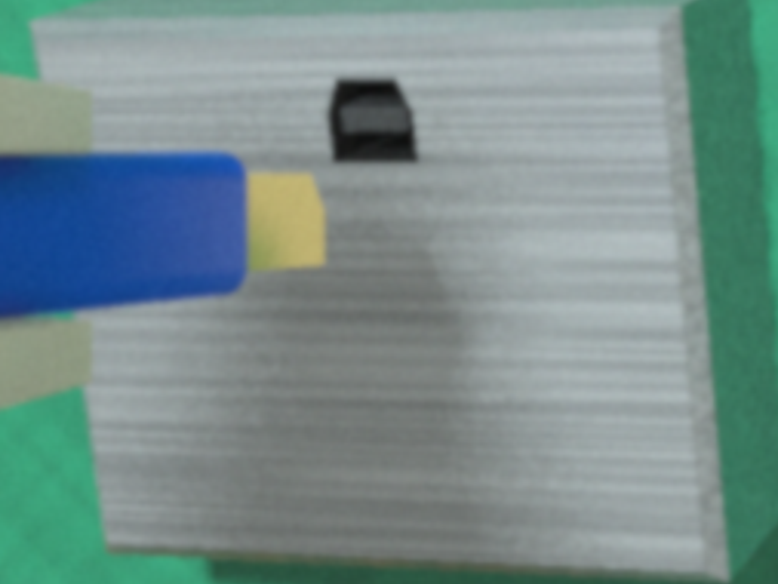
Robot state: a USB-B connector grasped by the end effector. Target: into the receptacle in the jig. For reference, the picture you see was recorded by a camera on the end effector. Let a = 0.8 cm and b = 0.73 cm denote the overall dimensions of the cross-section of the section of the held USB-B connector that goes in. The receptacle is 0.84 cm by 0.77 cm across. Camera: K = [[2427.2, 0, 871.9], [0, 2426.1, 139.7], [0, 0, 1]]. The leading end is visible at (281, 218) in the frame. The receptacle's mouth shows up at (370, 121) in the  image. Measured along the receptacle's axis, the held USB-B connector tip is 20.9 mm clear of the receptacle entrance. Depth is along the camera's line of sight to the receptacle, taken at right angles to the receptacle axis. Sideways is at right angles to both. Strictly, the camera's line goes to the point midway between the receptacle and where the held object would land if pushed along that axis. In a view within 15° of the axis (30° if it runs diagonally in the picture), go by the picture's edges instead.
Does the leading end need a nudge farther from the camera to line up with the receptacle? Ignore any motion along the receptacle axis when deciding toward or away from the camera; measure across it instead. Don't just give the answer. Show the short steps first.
Leading end at (281, 218), receptacle at (370, 121)
Gap along the axis ≈ 20.9 mm
Pushed straight in, it lands at (397, 157)
Its miss has a component of 7.1 px closer to the camera
Scale that way ≈ 9.98 px/mm
Offset = 7.1 / 9.98 = 0.7 mm
Answer: yes

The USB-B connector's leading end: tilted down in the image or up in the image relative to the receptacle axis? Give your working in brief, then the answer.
Leading end at (281, 218)
30 mm back along its center line: (41, 231)
If it were straight, that would be at (66, 330)
The difference has a component of 99.6 px up in the image
At about 14.64 px/mm, that's 99.6 / 14.64 = 6.8 mm
Its tail end leans asin(6.8 / 30) = 13° that way, so its leading end points down in the image
Answer: down
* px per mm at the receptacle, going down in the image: 11.4
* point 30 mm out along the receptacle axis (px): (191, 206)
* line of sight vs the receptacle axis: 30°
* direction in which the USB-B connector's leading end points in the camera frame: [0.32, 0.00, 0.95]
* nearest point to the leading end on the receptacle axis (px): (251, 178)
